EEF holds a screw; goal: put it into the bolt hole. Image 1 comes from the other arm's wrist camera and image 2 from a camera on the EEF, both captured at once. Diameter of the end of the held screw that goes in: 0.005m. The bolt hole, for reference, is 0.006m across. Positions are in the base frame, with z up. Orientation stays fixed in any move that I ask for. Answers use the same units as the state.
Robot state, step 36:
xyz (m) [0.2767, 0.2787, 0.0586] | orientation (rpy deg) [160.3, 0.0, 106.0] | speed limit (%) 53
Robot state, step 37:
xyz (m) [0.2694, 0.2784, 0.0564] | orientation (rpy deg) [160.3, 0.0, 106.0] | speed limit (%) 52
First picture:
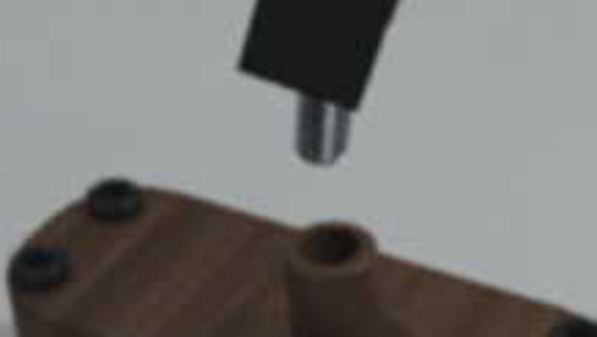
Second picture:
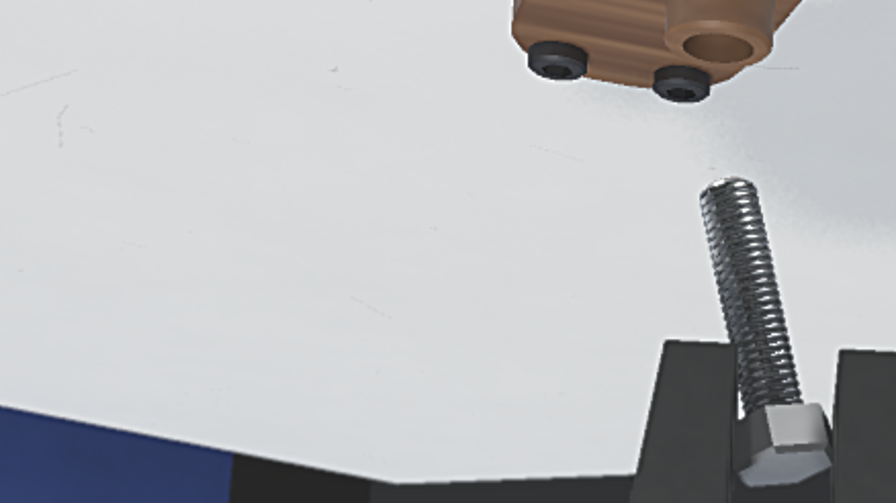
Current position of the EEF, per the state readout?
[0.2694, 0.2784, 0.0564]

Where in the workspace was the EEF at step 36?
[0.2767, 0.2787, 0.0586]

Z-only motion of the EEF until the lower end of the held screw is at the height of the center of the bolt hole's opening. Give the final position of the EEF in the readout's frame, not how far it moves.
[0.2694, 0.2784, 0.0438]
